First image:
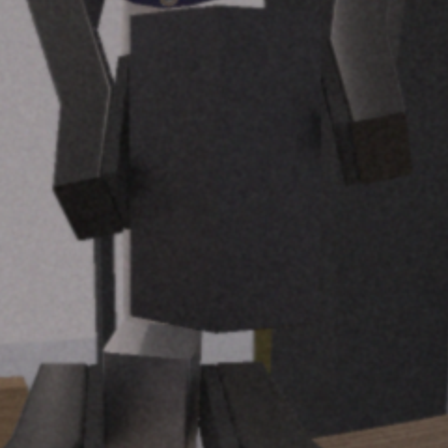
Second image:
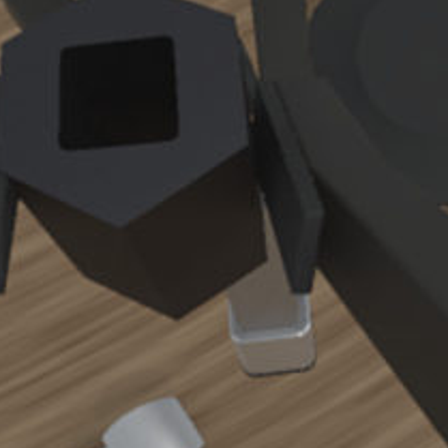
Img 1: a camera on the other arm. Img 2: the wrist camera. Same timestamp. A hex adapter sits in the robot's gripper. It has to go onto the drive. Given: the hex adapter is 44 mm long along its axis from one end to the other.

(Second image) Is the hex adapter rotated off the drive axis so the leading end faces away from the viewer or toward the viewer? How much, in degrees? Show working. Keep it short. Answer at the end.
If it were straight, the hex adapter would be seen about 28° from end-on
It's seen about 21° from end-on
Its rear end leans 28 - 21 = 7° toward the viewer, so its leading end points away from the viewer
Final answer: 7° away

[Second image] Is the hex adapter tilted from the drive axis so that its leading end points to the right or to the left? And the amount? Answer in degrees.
0°

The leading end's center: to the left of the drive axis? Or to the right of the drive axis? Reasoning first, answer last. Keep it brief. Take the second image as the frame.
Leading end at (173, 221), drive at (235, 175)
Gap along the axis ≈ 2.6 mm
Pushed straight on, it lands at (175, 228)
Its miss has a component of 73.6 px to the left
Scale that way ≈ 6.51 px/mm
Offset = 73.6 / 6.51 = 11.3 mm
Final answer: Left

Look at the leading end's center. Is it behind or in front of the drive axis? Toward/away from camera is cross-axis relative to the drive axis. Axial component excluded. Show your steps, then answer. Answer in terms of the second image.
The second image: leading end at (173, 221), drive at (235, 175)
The first image: leading end at (226, 309), drive at (154, 339)
Let g be the gap along the axis, d the offset away from the second image's camera, and s the offset to the right in the second image
s ≈ -11.3 mm
In the second image it looks -4.5 mm out along the axis: 0.49 g + 0.87 d + 0.07 s = -4.5
In the first image it looks 4.8 mm out along the axis: 0.93 g - 0.37 d - 0.02 s = 4.8
Solving: g = 2.6 mm, d = -5.7 mm
Final answer: In front
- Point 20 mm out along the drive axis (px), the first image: (157, 206)
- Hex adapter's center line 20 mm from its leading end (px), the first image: (229, 179)
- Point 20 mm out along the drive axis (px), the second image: (218, 107)
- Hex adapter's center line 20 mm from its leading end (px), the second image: (152, 173)
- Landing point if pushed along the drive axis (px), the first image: (226, 324)

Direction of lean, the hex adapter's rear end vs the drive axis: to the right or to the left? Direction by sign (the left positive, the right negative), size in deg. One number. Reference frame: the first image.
1
